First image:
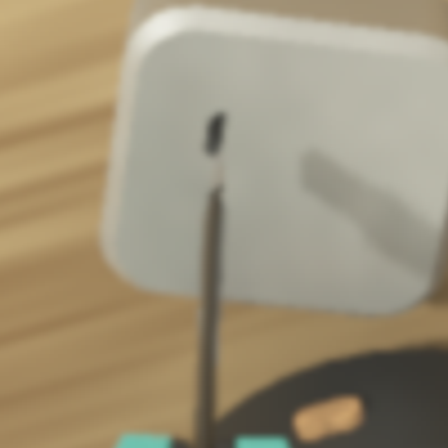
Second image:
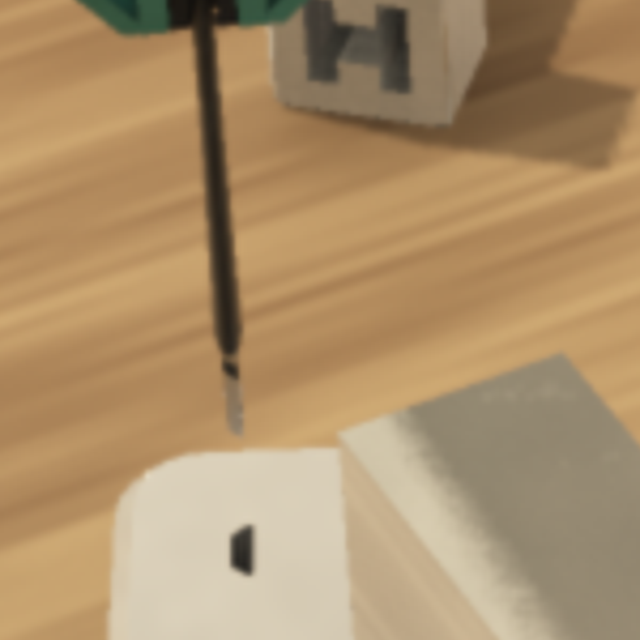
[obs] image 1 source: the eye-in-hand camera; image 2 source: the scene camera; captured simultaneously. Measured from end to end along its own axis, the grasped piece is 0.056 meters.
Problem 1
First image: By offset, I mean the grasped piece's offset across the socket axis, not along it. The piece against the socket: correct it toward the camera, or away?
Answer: away

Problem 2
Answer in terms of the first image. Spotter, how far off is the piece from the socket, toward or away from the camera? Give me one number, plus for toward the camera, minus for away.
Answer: +2.5 mm
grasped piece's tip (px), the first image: [216, 173]
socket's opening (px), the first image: [214, 135]
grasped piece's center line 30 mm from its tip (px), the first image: [204, 418]
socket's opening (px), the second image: [242, 550]
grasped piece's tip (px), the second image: [235, 417]
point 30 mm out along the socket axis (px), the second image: [211, 205]
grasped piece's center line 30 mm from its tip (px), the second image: [206, 60]
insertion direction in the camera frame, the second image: [-0.02, 0.75, 0.66]
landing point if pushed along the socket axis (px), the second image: [244, 525]
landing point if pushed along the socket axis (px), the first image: [220, 111]
